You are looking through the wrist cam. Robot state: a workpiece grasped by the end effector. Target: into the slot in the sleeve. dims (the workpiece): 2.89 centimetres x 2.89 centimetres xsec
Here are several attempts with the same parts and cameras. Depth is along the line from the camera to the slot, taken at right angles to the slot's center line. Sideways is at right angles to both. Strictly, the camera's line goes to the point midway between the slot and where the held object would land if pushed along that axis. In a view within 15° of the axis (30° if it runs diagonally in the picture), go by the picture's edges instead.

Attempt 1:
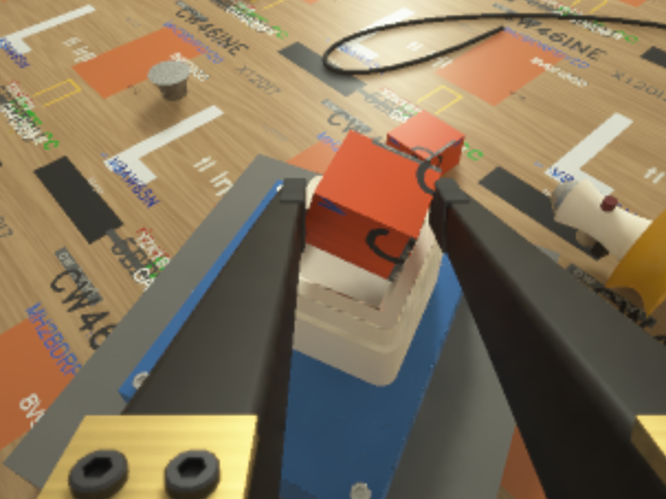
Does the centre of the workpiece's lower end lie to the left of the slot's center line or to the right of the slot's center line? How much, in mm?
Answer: right, 3.3 mm
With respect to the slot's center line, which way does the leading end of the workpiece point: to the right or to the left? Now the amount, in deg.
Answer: left, 14°
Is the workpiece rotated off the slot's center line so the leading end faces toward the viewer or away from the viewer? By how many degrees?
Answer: 0°
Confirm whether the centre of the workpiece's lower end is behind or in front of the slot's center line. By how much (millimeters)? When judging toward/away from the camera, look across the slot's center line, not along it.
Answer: behind, 1.8 mm
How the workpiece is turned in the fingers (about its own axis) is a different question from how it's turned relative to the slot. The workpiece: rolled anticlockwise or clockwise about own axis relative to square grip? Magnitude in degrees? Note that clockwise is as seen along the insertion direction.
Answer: clockwise, 21°
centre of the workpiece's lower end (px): (361, 226)
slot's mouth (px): (349, 242)
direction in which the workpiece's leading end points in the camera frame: [-0.22, 0.64, 0.73]

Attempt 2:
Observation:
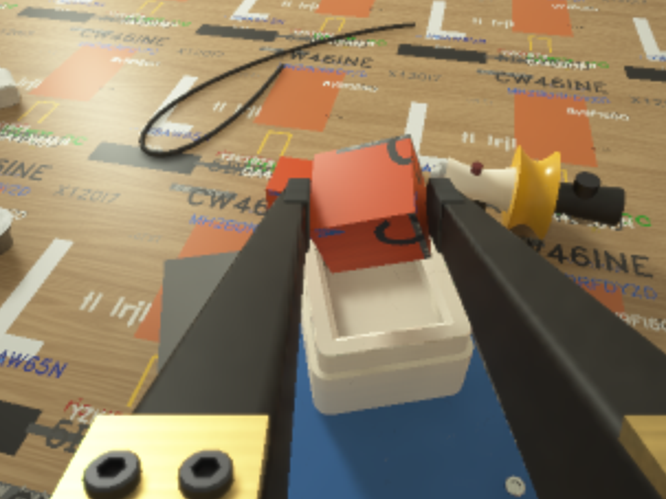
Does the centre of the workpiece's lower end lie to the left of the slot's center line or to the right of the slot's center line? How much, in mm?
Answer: left, 1.4 mm
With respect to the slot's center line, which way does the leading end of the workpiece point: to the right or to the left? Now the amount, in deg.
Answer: right, 18°
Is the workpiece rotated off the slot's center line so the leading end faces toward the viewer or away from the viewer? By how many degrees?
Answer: away, 7°
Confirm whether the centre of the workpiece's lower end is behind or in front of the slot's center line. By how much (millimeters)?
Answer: behind, 5.5 mm
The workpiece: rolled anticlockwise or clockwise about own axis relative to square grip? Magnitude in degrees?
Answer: clockwise, 3°
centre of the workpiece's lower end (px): (380, 225)
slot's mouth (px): (379, 283)
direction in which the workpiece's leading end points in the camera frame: [0.33, 0.63, 0.70]

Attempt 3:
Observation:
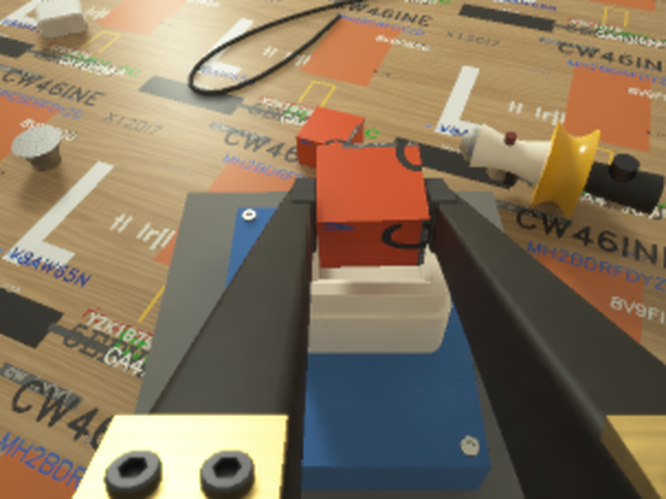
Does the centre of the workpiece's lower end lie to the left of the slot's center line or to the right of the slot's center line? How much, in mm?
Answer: 0.0 mm
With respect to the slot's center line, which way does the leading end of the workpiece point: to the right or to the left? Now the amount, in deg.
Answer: right, 2°
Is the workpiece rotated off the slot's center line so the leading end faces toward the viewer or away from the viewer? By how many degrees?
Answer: away, 1°
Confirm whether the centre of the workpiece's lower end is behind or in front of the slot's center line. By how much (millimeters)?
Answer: in front, 5.8 mm
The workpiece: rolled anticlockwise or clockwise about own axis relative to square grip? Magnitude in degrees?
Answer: 0°
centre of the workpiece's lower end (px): (369, 226)
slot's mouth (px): (368, 235)
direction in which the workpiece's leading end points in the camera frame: [0.05, 0.66, 0.75]

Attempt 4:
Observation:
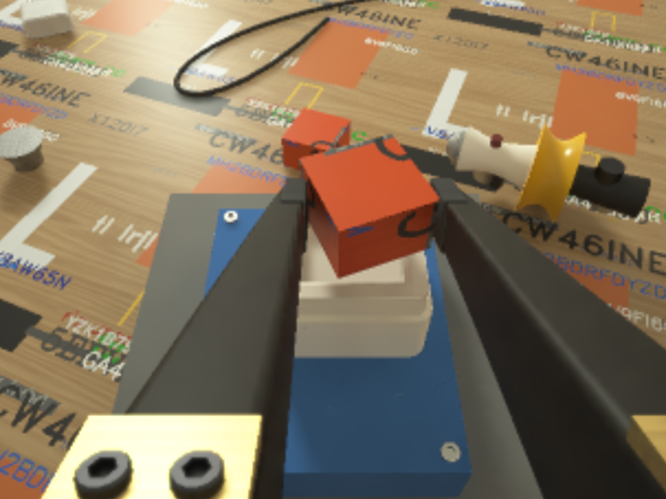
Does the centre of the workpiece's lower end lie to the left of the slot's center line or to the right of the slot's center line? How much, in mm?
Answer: right, 4.3 mm
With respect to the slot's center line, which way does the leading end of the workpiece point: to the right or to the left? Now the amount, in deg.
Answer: 0°
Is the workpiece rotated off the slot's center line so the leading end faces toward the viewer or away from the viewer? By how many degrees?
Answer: 0°
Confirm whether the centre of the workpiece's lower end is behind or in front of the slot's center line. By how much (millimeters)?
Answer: in front, 3.7 mm
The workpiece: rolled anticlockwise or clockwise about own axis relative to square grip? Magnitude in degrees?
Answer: anticlockwise, 22°
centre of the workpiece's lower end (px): (364, 227)
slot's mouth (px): (349, 236)
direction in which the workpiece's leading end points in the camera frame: [0.00, 0.68, 0.73]

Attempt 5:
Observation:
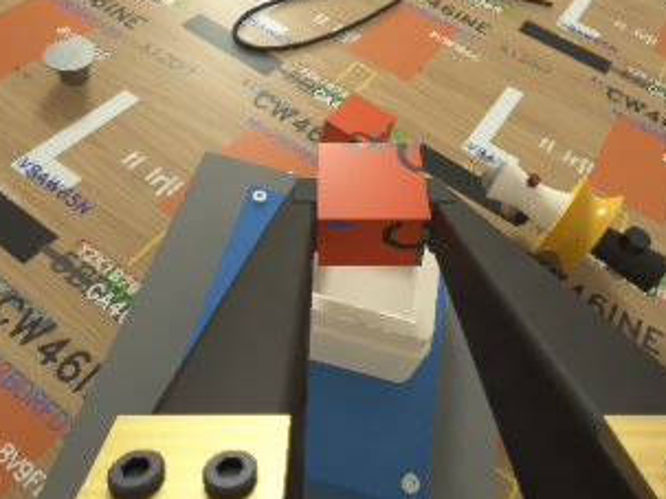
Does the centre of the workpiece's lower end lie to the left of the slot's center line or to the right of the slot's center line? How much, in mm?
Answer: left, 4.4 mm
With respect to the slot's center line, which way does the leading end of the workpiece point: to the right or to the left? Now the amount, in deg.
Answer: right, 10°
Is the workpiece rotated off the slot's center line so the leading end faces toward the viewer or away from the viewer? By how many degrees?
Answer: toward, 3°
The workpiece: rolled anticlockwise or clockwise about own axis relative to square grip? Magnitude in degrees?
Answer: 0°
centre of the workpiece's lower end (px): (367, 227)
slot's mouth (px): (370, 258)
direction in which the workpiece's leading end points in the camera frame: [0.00, 0.68, 0.73]

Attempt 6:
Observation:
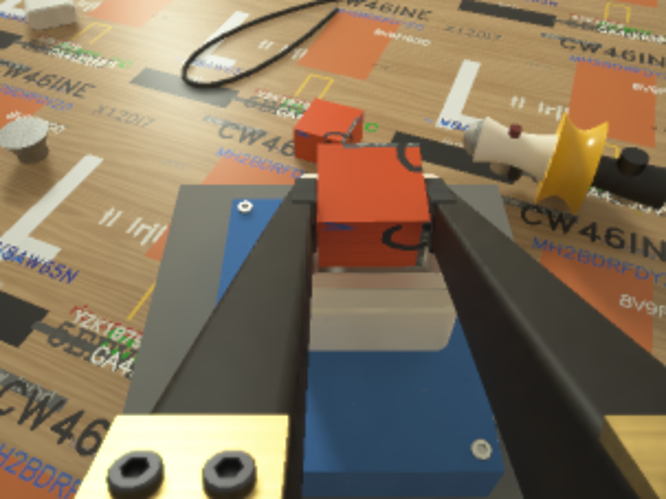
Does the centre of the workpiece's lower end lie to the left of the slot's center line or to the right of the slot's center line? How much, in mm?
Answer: left, 1.5 mm
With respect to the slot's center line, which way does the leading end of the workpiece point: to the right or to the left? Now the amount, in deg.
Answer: right, 1°
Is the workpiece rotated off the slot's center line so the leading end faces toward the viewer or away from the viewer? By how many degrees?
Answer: away, 2°
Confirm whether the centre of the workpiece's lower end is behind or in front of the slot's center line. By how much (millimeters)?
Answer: in front, 1.6 mm
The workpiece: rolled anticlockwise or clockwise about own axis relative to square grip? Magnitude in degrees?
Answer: 0°
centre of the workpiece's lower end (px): (367, 226)
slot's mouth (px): (372, 225)
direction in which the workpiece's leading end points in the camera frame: [0.02, 0.65, 0.76]

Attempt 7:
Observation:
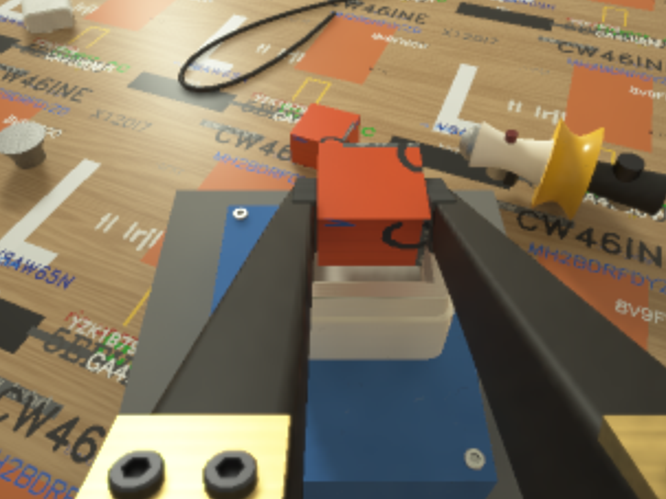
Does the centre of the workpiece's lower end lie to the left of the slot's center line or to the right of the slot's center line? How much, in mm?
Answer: 0.0 mm
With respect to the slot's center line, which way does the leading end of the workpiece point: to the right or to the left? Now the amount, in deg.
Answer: 0°
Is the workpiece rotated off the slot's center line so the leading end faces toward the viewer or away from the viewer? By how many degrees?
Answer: 0°
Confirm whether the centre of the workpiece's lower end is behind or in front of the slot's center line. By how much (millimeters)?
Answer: 0.0 mm
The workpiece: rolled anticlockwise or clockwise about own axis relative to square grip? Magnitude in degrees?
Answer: 0°
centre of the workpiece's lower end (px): (367, 227)
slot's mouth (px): (366, 233)
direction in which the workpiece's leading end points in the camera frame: [0.00, 0.68, 0.73]
